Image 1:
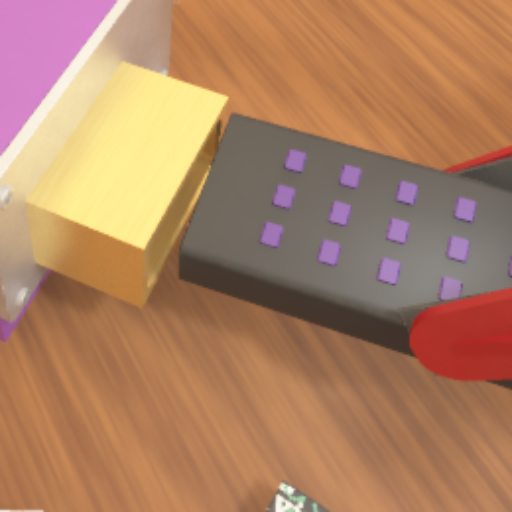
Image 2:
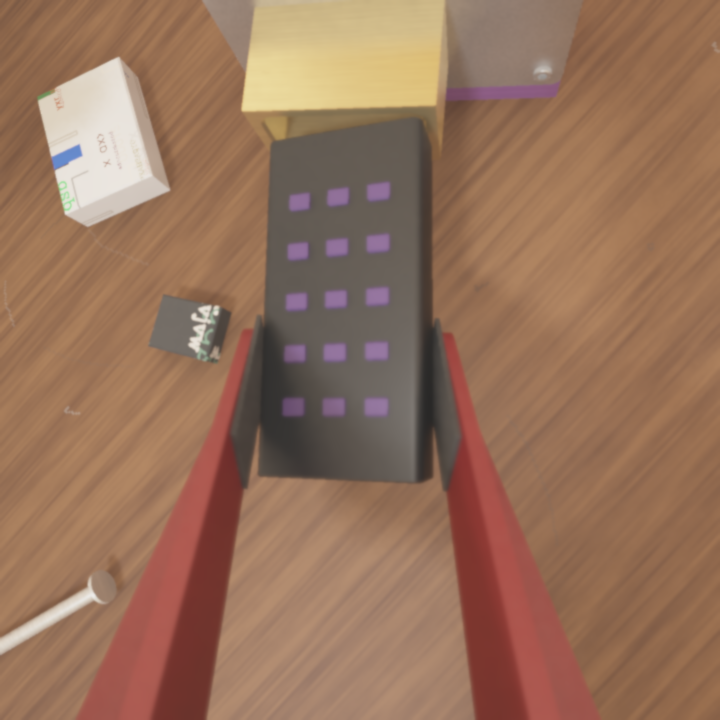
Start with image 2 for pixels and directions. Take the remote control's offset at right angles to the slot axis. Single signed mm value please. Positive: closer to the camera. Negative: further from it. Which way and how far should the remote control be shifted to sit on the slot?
-2.6
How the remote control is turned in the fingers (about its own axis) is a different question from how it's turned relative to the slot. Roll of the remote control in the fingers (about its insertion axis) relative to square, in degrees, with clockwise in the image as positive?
-19°
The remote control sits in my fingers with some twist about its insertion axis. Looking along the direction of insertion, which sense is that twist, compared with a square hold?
Counterclockwise
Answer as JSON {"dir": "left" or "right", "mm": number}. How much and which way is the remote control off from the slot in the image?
{"dir": "right", "mm": 1.5}
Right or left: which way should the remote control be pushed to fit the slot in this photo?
It should be pushed to the left.
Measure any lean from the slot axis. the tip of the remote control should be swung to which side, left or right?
right
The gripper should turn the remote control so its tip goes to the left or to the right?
So the tip goes to the right.
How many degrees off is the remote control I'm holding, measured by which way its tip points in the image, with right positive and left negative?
-4°
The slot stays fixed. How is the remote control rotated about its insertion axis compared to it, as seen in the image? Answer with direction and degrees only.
counterclockwise 7 degrees
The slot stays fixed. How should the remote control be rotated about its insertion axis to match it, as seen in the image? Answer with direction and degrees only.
clockwise 7 degrees
